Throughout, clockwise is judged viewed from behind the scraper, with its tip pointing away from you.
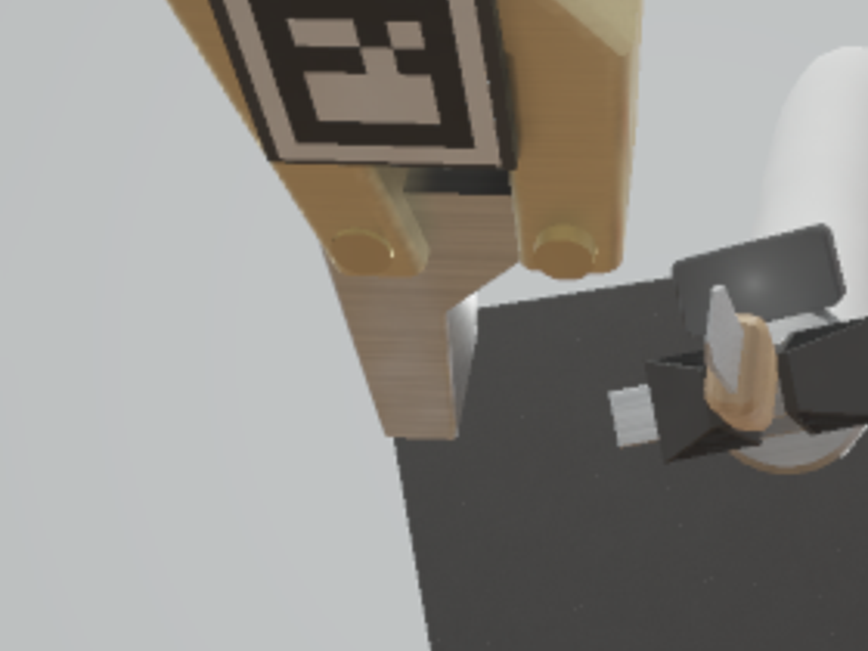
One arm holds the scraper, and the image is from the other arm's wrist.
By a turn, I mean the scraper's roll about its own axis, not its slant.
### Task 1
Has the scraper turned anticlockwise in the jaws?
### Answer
yes
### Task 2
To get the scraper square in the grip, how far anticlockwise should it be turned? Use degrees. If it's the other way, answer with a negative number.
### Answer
-17.7
